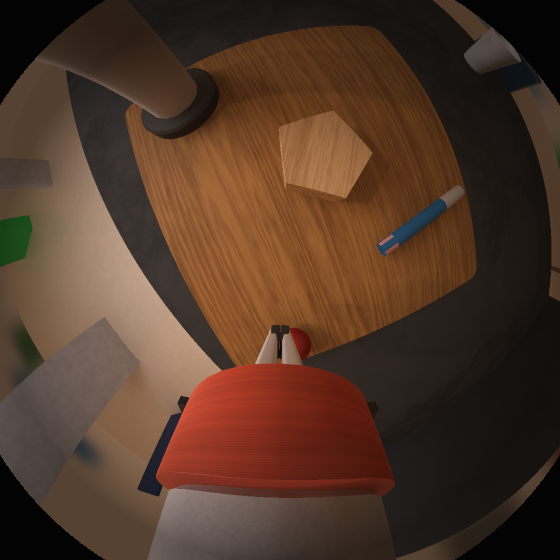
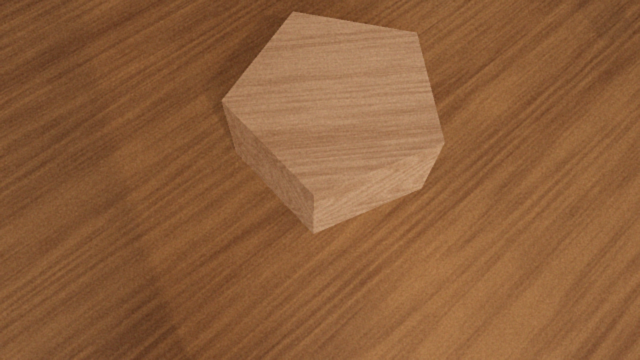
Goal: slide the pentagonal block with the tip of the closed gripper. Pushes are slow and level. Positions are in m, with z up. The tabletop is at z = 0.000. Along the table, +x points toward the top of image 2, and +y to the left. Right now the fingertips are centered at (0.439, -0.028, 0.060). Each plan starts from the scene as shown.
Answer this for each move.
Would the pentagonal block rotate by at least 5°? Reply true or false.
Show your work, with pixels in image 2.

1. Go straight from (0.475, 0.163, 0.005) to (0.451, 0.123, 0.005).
Center of mass: (335, 120)
Path: (240, 47) to (326, 91)
Looking along the push, its line passes 0.019 m left of the center of mass.
Pushing on the left turns it clockwise.
Answer: true

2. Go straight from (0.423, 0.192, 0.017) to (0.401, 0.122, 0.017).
Center of mass: (335, 120)
Path: (153, 128) to (330, 180)
Looking along the push, its line passes 0.025 m right of the center of mass.
Pushing on the right turns it counterclockwise.
Answer: true
